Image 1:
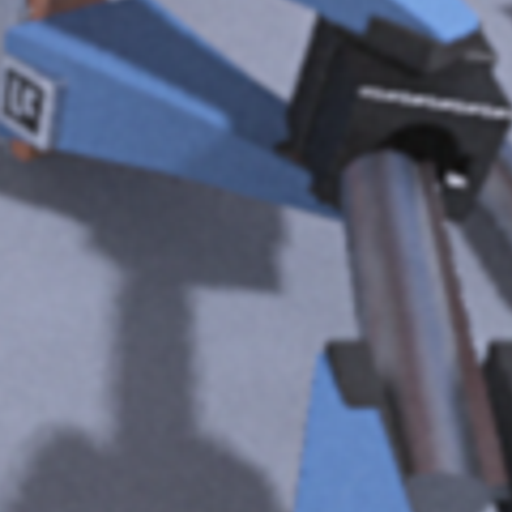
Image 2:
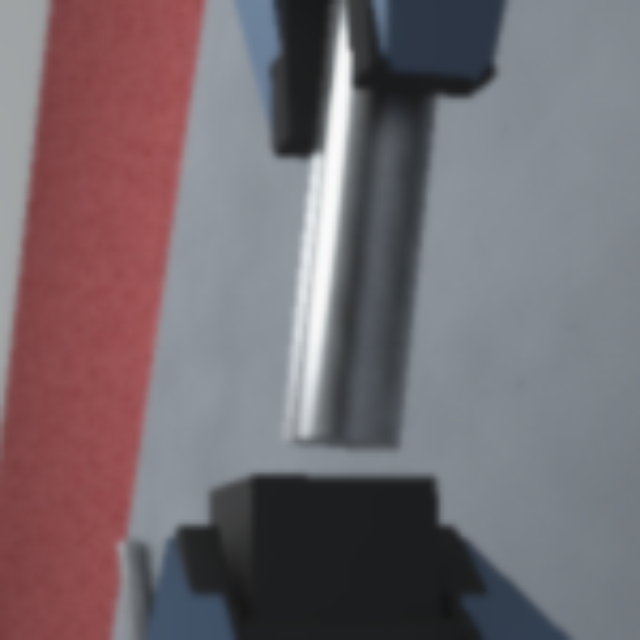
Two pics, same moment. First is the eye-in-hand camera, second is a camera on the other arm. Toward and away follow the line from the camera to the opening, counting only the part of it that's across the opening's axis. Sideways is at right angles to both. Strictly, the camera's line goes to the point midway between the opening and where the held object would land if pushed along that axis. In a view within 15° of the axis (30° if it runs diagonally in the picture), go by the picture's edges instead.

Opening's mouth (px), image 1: [415, 162]
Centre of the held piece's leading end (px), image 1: [379, 184]
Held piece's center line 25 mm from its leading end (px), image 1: [398, 290]
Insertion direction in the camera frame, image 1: [-0.01, -0.65, 0.76]
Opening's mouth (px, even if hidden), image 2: [311, 482]
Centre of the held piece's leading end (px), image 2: [344, 444]
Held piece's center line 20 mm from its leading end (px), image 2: [361, 294]
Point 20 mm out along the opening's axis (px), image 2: [308, 339]
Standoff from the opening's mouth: 4.6 mm
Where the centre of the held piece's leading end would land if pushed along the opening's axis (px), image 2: [345, 479]
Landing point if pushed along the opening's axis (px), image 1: [374, 169]
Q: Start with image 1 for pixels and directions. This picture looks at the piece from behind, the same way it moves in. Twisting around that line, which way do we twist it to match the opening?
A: Clockwise.
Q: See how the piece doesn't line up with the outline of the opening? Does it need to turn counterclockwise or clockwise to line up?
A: clockwise
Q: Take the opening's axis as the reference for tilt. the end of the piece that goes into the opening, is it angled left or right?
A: right
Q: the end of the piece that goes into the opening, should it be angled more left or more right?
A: left
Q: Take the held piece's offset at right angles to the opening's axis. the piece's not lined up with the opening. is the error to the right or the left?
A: to the left
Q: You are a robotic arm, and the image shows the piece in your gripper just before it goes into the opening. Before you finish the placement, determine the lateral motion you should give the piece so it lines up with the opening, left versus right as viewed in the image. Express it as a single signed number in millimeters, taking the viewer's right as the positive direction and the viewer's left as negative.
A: +6.8 mm
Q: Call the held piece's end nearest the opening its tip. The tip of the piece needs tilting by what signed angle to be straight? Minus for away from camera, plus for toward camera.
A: -4°
